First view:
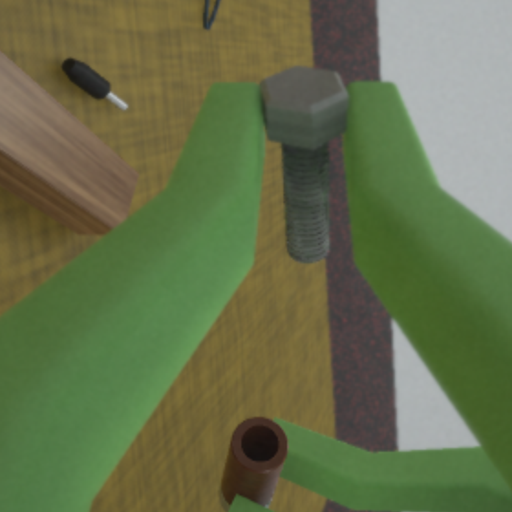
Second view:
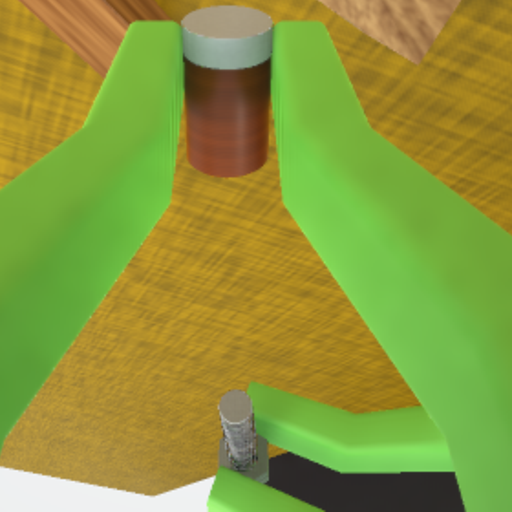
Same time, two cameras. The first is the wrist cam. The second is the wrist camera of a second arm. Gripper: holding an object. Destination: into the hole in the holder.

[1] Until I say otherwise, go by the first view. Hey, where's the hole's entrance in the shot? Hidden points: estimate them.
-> (260, 443)

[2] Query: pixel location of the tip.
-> (307, 249)

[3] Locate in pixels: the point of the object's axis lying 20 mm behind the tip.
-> (305, 161)

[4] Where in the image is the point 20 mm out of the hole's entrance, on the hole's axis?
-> (273, 396)

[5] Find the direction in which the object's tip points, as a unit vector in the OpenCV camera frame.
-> [0.01, 0.82, 0.58]

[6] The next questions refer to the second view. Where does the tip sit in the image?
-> (235, 405)

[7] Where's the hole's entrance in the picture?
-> (227, 154)

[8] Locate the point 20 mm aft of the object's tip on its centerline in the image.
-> (241, 442)

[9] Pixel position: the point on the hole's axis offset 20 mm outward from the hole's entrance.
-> (227, 242)

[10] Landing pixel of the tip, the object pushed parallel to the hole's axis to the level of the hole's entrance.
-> (238, 151)

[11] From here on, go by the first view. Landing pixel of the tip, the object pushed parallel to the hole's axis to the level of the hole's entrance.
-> (252, 447)

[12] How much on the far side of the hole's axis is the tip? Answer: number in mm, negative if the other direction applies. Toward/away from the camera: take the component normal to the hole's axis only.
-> -1.6

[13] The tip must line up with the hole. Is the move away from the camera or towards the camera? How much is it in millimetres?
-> 1.6 mm away

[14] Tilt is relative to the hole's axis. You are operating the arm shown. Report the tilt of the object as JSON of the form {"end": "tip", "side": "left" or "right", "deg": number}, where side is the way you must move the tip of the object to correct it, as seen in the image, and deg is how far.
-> {"end": "tip", "side": "left", "deg": 12}

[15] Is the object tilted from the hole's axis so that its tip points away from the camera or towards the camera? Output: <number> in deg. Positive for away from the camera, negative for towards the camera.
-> 2

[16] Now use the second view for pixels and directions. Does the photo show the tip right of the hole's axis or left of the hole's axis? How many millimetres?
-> 1.9 mm right

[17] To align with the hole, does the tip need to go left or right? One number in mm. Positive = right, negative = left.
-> -1.9

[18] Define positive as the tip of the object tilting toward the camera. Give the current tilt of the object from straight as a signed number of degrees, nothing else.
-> 12
